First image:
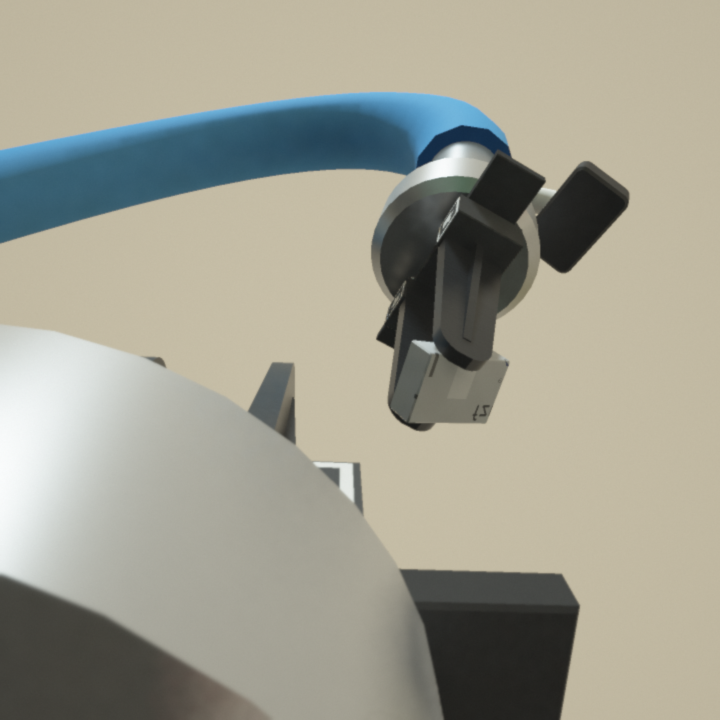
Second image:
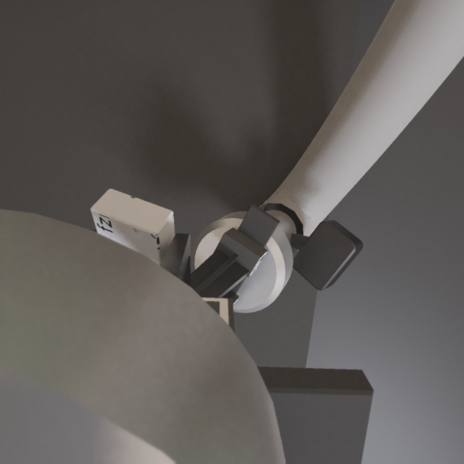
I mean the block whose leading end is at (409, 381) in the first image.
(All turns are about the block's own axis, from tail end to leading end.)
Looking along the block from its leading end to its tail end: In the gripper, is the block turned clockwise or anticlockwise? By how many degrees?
22.8° anticlockwise
